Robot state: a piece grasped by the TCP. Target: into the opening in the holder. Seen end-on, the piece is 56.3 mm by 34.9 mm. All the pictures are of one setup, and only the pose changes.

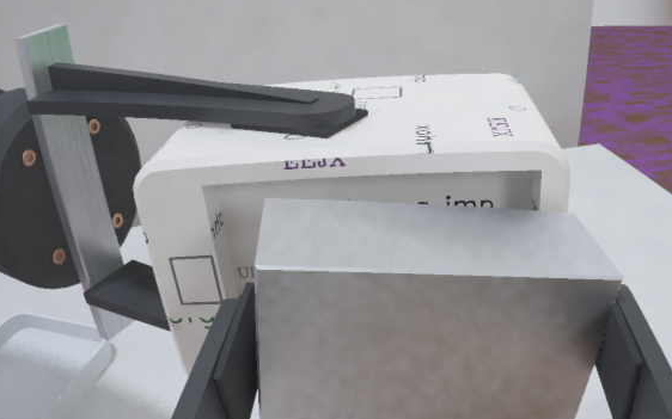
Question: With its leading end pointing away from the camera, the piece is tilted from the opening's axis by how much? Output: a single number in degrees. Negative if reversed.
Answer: 1
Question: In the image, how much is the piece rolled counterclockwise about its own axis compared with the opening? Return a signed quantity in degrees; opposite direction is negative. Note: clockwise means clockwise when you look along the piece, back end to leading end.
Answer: -9
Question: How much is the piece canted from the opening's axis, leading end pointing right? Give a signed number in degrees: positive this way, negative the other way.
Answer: -8
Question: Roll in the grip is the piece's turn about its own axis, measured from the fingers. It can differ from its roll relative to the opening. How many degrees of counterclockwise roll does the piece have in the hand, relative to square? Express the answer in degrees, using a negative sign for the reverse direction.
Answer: -9
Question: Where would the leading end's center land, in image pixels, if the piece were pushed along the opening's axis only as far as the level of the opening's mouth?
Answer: (414, 269)
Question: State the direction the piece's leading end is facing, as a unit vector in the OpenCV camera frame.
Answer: [-0.14, -0.53, 0.84]
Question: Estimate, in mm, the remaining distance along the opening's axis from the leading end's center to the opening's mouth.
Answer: 6.7 mm

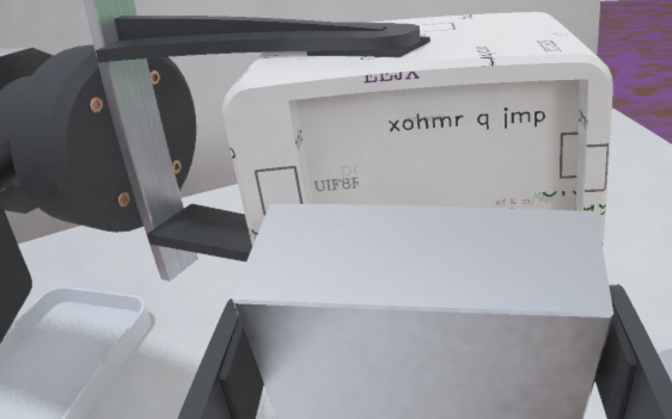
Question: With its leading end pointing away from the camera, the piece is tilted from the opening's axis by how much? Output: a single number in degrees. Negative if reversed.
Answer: -11
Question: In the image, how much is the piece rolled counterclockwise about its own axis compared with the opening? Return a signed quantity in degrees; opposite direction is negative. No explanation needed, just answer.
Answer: -2
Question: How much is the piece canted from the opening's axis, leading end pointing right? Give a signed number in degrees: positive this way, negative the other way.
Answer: 7
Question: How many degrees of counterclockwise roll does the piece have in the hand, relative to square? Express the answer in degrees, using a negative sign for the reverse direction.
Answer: 1
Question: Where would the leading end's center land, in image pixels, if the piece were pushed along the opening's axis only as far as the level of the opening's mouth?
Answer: (428, 204)
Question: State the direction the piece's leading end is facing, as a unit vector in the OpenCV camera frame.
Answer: [0.09, -0.71, 0.69]
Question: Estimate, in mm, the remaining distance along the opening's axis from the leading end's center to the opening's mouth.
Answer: 30.4 mm

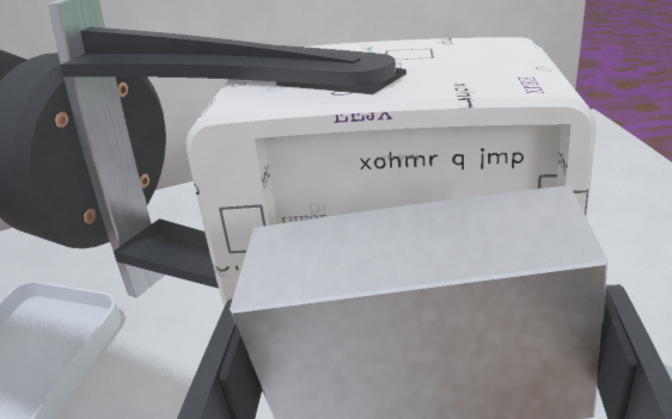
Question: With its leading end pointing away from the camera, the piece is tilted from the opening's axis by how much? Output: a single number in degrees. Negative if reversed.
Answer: -1
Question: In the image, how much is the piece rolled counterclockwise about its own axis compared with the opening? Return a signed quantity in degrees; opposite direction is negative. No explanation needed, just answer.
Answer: 5
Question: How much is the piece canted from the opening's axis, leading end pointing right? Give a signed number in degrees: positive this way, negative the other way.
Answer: -1
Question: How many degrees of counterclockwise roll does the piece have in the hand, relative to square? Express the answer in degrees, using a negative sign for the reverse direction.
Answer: 5
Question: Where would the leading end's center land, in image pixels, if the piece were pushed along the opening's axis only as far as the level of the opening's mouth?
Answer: (419, 227)
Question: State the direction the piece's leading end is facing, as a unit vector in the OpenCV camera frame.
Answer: [-0.04, -0.60, 0.80]
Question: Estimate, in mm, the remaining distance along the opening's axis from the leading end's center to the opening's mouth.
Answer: 20.9 mm

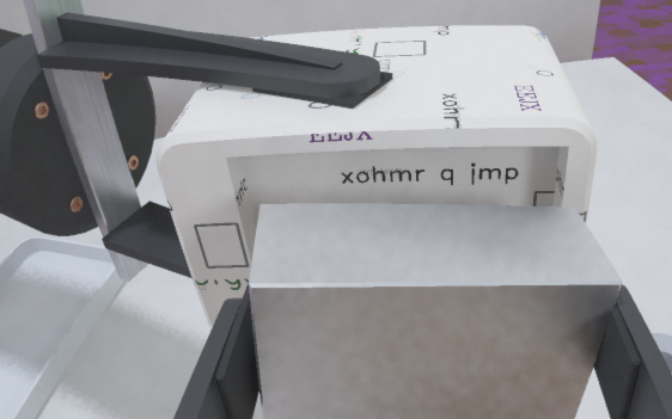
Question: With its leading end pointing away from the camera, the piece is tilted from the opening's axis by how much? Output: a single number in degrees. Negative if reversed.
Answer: 6
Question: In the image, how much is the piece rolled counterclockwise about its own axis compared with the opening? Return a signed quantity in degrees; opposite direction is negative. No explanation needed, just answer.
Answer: -7
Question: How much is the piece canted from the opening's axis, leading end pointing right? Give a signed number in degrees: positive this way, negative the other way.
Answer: -8
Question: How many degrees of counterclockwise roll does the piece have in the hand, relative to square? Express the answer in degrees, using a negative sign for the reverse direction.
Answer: -7
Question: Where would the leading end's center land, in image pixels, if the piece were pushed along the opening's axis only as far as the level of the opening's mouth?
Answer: (415, 245)
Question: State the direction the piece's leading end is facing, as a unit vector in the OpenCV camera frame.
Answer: [-0.13, -0.59, 0.80]
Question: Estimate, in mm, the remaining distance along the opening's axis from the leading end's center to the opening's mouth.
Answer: 11.9 mm
